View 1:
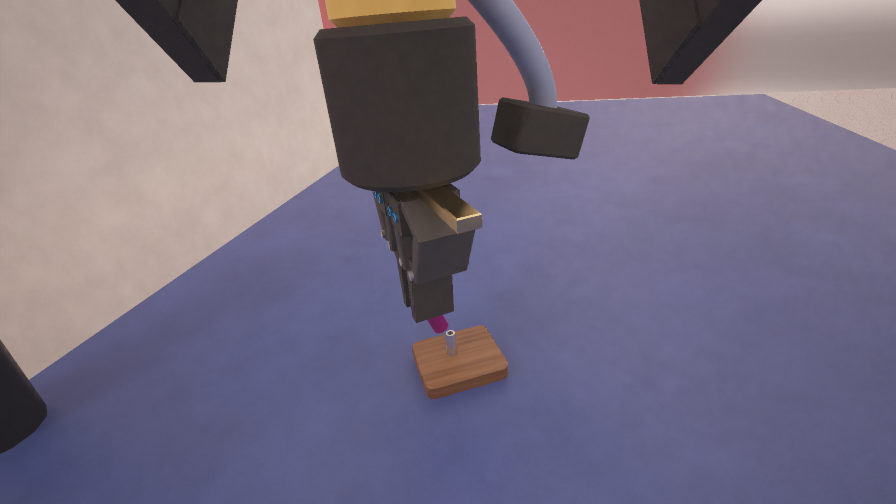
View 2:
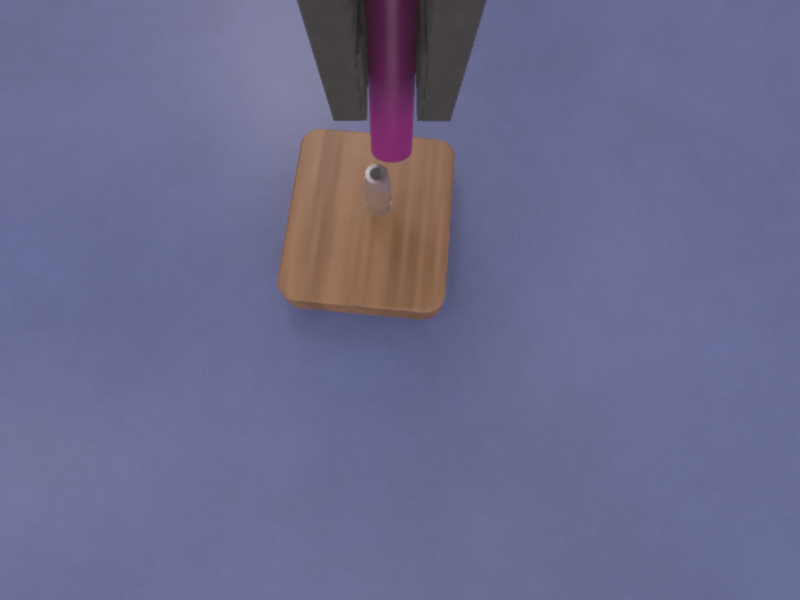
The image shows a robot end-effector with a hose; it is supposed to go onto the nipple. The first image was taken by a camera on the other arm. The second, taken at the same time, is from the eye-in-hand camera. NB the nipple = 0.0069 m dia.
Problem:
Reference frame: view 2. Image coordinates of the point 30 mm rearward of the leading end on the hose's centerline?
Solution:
(391, 5)

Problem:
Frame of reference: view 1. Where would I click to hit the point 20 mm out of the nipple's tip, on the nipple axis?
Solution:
(447, 305)

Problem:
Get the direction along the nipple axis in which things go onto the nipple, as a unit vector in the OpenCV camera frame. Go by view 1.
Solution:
[0.08, 0.88, 0.47]

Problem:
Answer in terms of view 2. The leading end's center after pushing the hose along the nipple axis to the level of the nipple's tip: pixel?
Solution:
(391, 158)

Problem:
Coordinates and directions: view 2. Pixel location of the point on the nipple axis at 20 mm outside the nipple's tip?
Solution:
(373, 118)

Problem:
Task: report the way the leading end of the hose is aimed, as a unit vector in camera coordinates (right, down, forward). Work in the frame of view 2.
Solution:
[-0.02, 0.58, 0.81]

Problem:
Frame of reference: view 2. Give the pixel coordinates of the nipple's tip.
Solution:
(376, 173)

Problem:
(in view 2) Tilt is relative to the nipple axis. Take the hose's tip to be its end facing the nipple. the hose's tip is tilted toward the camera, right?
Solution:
yes

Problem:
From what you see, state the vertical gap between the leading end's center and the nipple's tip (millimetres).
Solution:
3.1 mm

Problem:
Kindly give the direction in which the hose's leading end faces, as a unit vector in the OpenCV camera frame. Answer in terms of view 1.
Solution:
[0.39, 0.74, 0.55]

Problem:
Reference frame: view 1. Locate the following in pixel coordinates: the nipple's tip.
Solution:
(450, 332)

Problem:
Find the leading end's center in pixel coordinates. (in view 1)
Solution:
(441, 327)

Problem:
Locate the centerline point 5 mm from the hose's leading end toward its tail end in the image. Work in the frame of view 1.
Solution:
(437, 322)

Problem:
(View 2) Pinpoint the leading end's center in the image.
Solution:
(391, 150)

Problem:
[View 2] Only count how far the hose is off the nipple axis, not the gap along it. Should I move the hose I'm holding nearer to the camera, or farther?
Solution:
I should move it nearer.

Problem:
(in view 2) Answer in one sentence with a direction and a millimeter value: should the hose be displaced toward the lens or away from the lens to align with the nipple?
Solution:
It should be displaced 4.0 mm toward the lens.

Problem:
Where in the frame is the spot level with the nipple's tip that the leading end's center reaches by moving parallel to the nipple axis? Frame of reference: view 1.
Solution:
(441, 331)

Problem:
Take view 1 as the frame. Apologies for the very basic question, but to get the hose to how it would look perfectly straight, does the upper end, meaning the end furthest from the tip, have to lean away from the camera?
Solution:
Yes

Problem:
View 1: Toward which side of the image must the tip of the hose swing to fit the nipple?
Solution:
Left

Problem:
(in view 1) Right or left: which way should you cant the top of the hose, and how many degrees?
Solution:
Right, 19.2 degrees
